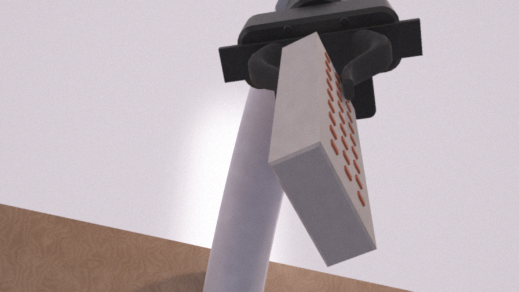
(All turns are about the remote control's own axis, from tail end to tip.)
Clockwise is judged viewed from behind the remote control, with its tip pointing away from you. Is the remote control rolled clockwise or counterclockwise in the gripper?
Clockwise
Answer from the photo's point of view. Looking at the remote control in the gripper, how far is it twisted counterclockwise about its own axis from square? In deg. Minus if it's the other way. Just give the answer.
18
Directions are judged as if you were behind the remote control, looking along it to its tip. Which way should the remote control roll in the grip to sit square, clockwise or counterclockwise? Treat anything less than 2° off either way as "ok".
Counterclockwise
